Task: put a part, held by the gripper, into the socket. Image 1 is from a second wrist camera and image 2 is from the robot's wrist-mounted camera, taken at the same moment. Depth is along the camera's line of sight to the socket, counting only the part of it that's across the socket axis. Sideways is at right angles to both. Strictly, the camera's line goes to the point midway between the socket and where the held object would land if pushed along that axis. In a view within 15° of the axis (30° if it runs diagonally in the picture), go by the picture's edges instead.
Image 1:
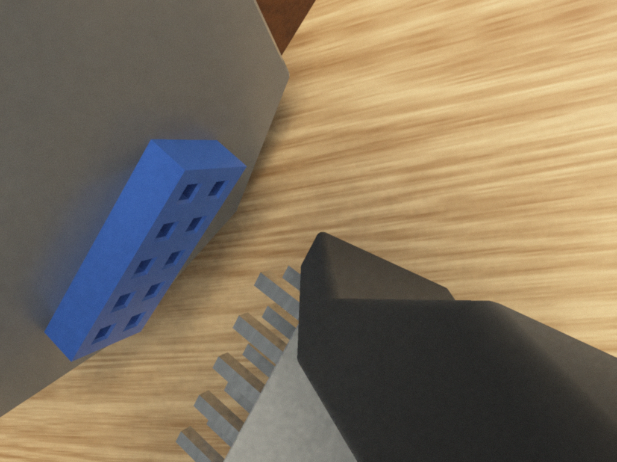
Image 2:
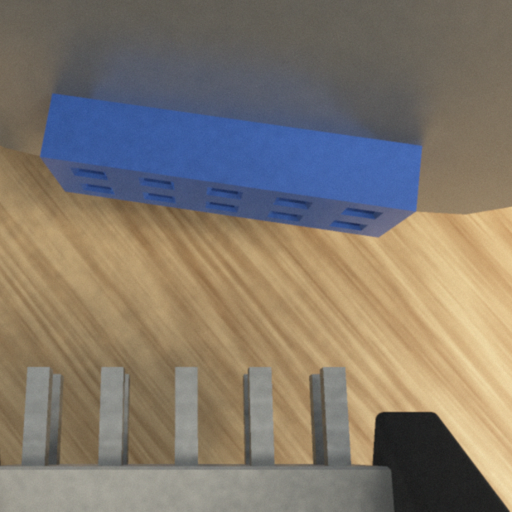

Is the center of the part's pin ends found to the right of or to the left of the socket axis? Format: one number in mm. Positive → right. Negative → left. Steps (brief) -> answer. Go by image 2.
Leading end at (186, 371), socket at (223, 200)
Gap along the axis ≈ 20.7 mm
Pushed straight in, it lands at (212, 196)
Its miss has a component of 11.4 px left
Scale that way ≈ 8.29 px/mm
Offset = 11.4 / 8.29 = 1.4 mm
Answer: -1.4

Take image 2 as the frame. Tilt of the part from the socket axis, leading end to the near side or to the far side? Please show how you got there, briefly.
If it were straight, the part would be seen about 90° from end-on
It's seen about 85° from end-on
Its back end leans 90 - 85 = 5° to the near side, so its leading end points to the far side
Answer: far side

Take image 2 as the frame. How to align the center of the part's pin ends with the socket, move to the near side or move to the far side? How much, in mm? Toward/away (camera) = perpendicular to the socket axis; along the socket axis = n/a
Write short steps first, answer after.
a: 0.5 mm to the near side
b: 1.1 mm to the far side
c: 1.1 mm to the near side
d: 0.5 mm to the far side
Image 2: leading end at (186, 371), socket at (223, 200)
Image 1: leading end at (235, 353), socket at (159, 263)
Let g be the gap along the axis, d the offset away from image 2's camera, and s the offset to the right in image 2
s ≈ -1.4 mm
In image 2 it looks 20.0 mm out along the axis: 0.98 g + 0.21 d = 20.0
In image 1 it looks 1.8 mm across the axis (down is positive): -0.57 d - 0.82 s = 1.8
Solving: g = 20.7 mm, d = -1.1 mm
Answer: b

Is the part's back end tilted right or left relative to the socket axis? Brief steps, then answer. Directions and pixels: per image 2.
Leading end at (186, 371)
10 mm back along its center line: (186, 464)
If it were straight, that would be at (173, 462)
The difference has a component of 13.5 px right
At about 9.0 px/mm, that's 13.5 / 9.0 = 1.5 mm
Its back end leans asin(1.5 / 10) = 9° that way, so its leading end points left
Answer: right
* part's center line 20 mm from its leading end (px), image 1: (328, 434)
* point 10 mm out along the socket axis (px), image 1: (198, 302)
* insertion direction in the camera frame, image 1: [-0.73, -0.64, 0.24]
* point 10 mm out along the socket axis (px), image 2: (211, 282)
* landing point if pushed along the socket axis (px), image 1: (151, 270)
